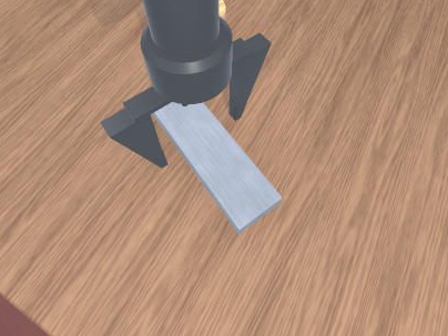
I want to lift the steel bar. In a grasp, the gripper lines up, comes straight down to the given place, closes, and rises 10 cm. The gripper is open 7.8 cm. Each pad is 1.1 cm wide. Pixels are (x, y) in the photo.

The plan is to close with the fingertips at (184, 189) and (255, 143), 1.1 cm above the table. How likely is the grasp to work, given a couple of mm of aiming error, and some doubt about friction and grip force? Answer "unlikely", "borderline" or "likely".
borderline
